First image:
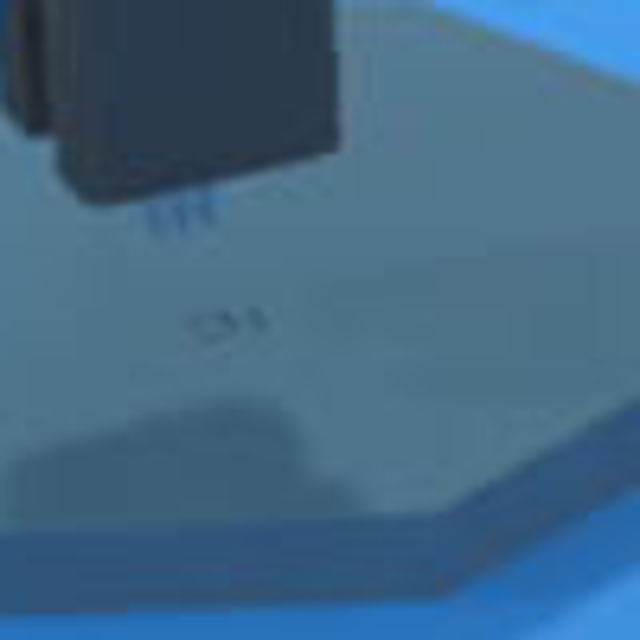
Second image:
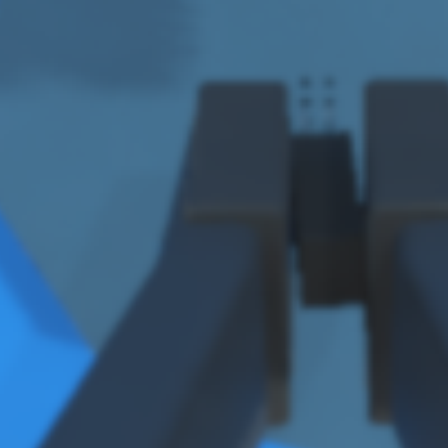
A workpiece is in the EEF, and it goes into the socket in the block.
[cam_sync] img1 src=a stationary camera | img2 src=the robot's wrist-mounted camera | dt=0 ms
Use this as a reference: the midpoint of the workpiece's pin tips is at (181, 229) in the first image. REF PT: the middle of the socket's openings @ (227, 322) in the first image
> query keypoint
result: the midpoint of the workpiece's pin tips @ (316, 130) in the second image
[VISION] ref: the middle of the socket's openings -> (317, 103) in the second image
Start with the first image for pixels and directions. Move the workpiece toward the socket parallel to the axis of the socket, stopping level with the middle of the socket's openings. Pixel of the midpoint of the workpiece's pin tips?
(188, 331)
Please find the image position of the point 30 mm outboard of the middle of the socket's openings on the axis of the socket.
(209, 30)
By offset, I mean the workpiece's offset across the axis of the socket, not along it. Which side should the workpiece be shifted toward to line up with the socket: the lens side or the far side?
the far side
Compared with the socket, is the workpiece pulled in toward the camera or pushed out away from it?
Pulled in
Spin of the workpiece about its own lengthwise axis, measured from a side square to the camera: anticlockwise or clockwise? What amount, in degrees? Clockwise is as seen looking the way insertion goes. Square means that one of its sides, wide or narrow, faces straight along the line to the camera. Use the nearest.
Can't tell exactly from this view: probably between 18° clockwise and 29° anticlockwise. I'd look again from closer, or from another side.
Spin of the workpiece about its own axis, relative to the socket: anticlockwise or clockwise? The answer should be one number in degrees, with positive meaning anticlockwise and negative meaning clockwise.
0
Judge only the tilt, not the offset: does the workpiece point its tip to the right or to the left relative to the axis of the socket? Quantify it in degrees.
Can't tell exactly from this view: probably between 8° left and 20° right. A closer look or another angle would help.
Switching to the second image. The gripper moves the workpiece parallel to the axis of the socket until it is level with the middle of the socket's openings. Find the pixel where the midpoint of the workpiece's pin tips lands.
(316, 72)
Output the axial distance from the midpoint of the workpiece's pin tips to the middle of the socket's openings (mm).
11
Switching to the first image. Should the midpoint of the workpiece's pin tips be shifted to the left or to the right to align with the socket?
Right
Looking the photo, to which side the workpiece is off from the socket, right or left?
Left
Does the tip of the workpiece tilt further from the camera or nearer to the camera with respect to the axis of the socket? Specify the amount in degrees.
Unclear from this view: probably between 25° nearer and 2° further. I'd look again from closer, or from another side.
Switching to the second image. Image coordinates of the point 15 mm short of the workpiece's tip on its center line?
(327, 222)
